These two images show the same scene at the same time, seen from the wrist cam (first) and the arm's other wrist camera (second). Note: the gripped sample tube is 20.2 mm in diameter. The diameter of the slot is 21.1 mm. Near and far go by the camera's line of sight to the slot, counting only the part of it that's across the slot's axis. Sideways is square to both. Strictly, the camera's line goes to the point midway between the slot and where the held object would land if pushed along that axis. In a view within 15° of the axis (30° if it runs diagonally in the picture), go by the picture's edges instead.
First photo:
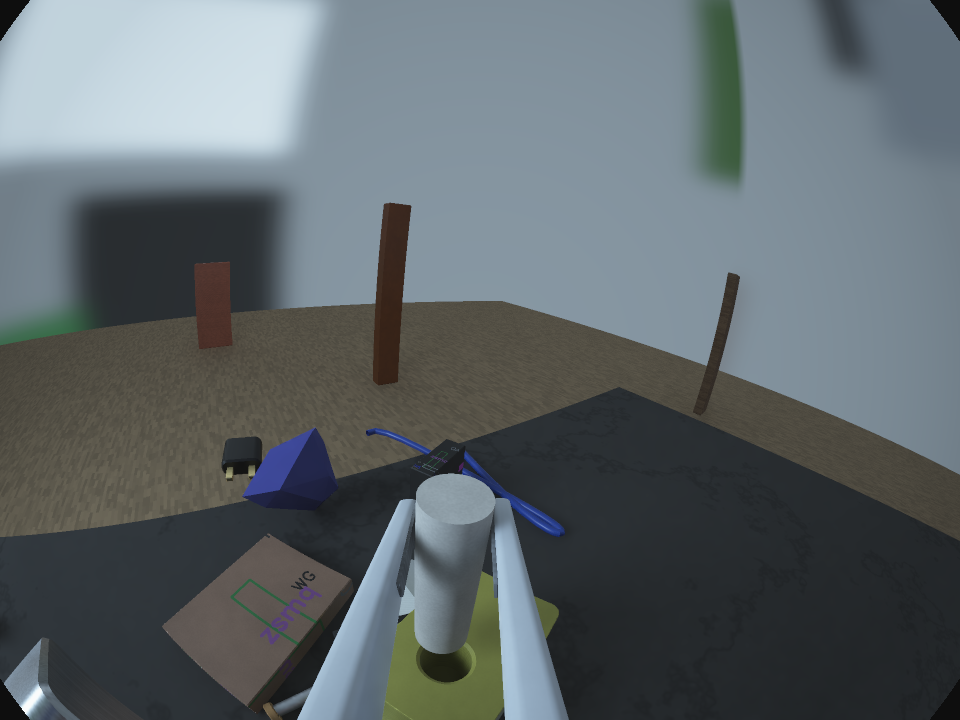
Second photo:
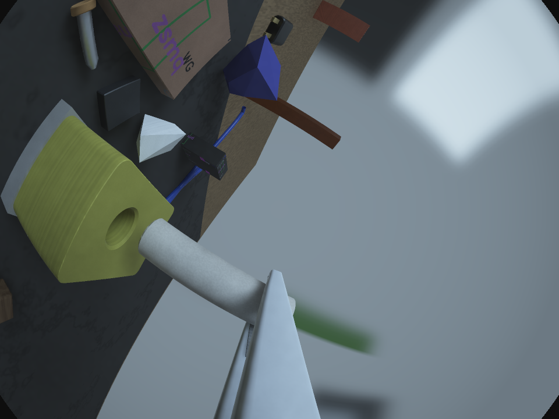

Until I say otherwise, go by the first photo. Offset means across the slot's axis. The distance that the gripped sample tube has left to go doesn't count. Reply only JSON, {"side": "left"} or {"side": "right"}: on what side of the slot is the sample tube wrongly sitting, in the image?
{"side": "left"}
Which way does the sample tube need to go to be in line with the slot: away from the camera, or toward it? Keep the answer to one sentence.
It needs to go toward the camera.
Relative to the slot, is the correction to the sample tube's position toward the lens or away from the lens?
Toward the lens
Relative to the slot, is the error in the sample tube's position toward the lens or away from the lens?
Away from the lens
